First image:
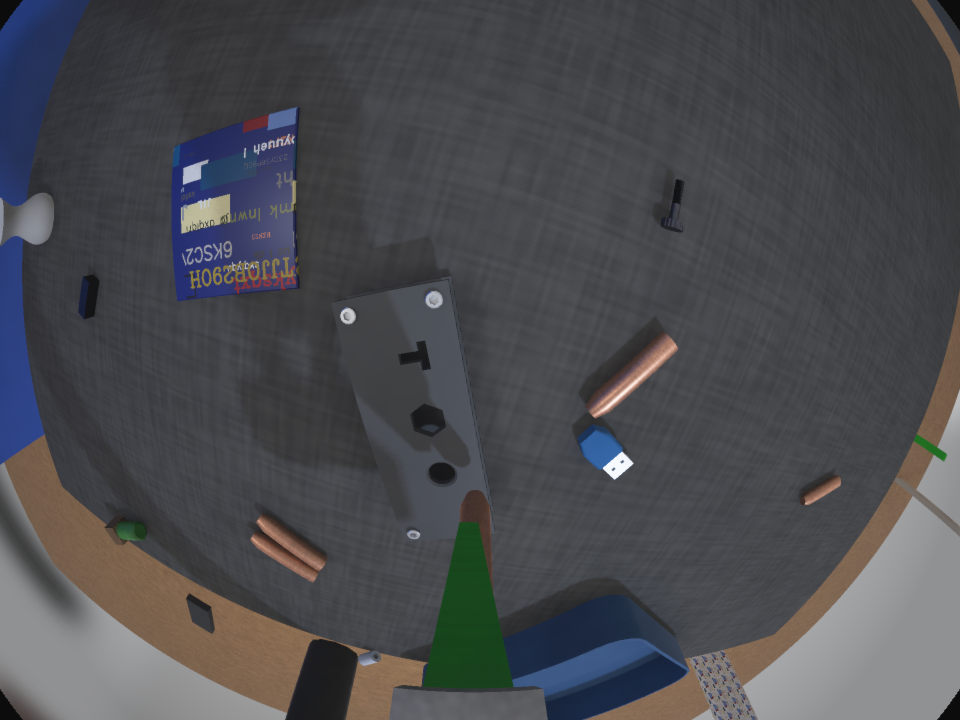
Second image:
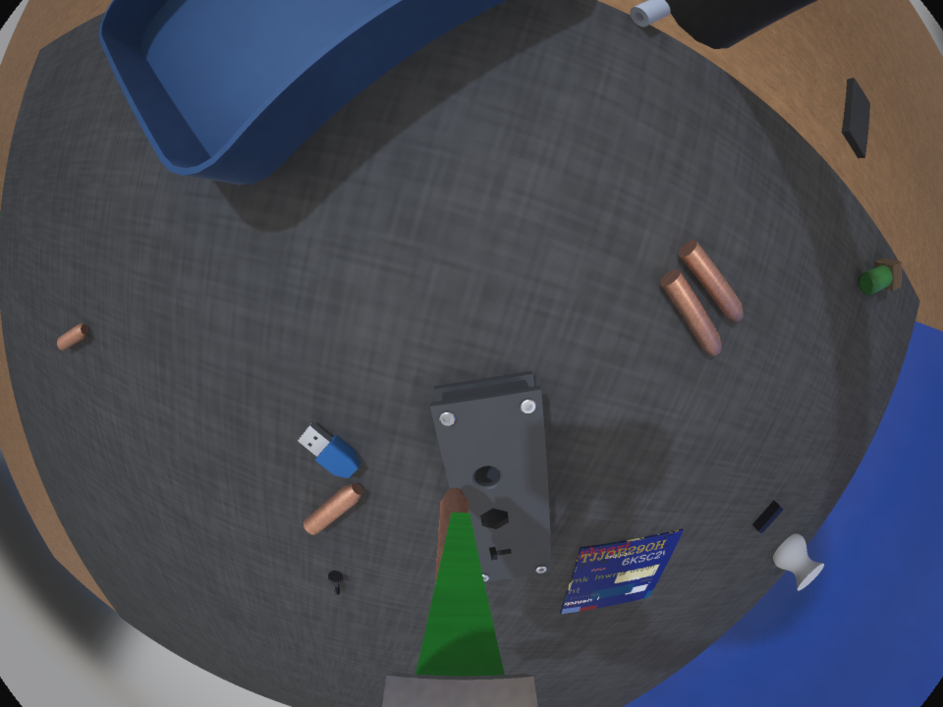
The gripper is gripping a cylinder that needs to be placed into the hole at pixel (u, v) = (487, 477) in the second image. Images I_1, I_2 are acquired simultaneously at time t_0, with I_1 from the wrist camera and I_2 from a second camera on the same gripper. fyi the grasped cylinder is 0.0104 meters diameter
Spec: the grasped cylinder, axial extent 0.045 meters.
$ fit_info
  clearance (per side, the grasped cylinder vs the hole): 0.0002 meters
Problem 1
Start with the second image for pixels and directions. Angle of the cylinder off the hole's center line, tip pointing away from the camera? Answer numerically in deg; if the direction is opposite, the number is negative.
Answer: 3

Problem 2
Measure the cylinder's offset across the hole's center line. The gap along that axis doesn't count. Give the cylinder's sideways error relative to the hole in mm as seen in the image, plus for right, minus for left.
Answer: -13 mm

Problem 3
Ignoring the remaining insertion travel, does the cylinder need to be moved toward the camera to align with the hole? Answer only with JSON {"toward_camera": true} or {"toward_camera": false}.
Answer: {"toward_camera": false}

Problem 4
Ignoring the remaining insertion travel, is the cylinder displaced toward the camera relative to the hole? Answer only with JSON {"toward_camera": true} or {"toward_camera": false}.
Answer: {"toward_camera": true}

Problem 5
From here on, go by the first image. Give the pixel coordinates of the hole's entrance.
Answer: [441, 474]

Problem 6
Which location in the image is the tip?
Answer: [475, 496]

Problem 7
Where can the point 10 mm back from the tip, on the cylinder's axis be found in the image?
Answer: [475, 515]

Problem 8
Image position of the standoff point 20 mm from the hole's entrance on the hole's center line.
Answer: [437, 507]

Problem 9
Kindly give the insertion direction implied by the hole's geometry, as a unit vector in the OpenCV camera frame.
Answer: [-0.02, -0.30, 0.95]

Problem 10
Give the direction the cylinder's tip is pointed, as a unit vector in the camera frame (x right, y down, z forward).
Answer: [-0.01, -0.35, 0.94]

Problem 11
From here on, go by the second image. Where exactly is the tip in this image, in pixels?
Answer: [454, 494]

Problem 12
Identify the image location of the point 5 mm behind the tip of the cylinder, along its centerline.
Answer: [454, 502]

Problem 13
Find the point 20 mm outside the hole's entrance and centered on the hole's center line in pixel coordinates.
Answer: [490, 510]

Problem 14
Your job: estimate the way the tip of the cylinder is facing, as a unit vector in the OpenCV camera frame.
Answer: [-0.03, -0.25, 0.97]

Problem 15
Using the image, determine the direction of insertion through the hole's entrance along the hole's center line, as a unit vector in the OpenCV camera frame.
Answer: [-0.02, -0.30, 0.95]

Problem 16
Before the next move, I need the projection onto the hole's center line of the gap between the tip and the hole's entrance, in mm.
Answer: 12 mm

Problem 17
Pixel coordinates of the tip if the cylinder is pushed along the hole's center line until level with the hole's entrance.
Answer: [455, 475]

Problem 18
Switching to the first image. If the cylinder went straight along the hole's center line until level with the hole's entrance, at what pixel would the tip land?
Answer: [475, 477]

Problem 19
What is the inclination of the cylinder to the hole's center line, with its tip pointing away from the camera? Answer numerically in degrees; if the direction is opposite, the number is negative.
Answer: -3
